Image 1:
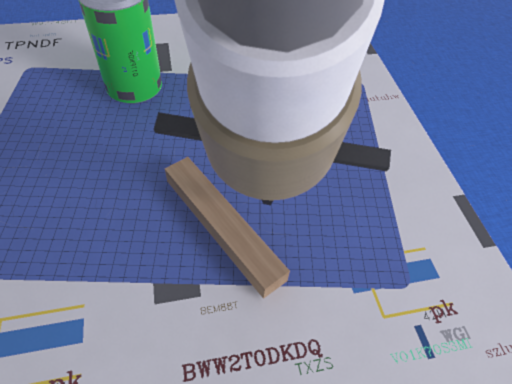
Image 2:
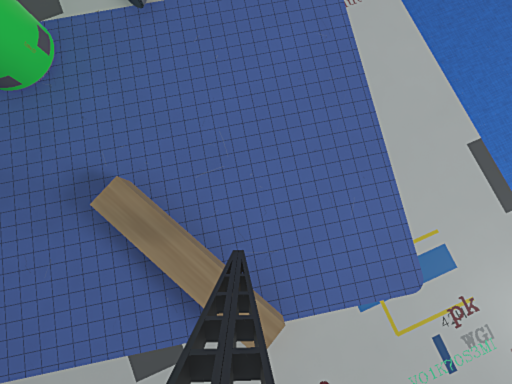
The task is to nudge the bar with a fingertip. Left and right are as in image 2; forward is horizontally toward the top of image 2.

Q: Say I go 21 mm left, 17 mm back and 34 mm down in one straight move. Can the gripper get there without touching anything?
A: No
